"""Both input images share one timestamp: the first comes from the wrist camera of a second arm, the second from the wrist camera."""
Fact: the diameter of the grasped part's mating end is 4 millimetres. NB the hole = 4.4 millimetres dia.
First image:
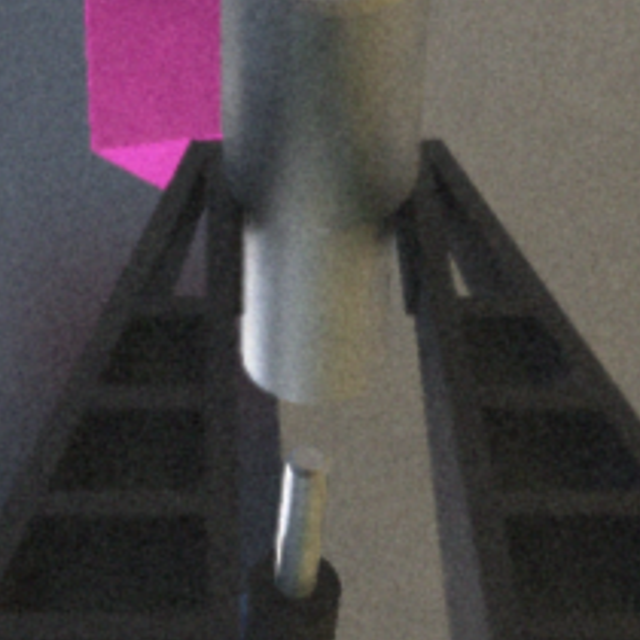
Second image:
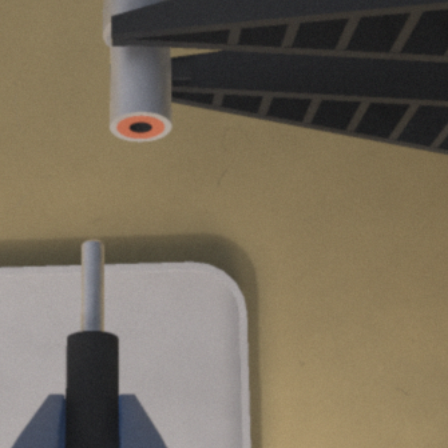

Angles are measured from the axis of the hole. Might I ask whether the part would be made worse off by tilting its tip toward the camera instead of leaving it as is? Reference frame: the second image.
No

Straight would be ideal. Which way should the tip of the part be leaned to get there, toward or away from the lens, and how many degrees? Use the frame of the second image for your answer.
Toward the lens, 3°

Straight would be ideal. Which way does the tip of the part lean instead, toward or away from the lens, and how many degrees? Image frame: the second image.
Away from the lens, 3°

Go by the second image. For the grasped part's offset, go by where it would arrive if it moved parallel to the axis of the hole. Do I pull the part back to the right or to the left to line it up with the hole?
right
